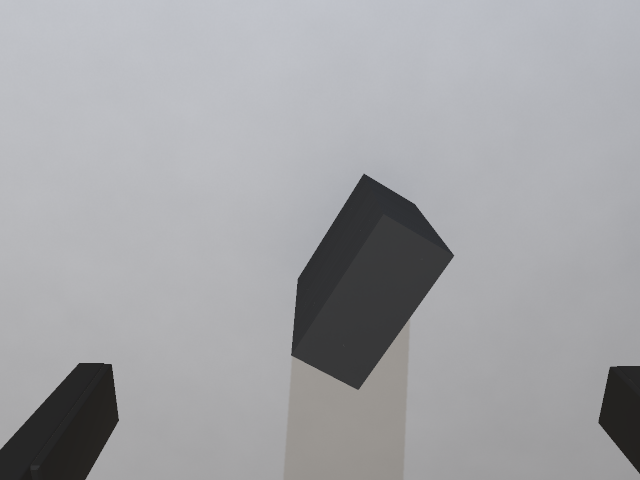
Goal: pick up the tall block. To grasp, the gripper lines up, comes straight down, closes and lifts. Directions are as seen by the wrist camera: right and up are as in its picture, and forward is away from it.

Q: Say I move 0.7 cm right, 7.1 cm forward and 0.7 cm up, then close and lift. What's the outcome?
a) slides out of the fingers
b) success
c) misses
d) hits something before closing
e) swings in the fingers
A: c

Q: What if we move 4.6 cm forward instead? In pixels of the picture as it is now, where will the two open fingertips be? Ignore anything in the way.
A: (177, 346) and (518, 348)
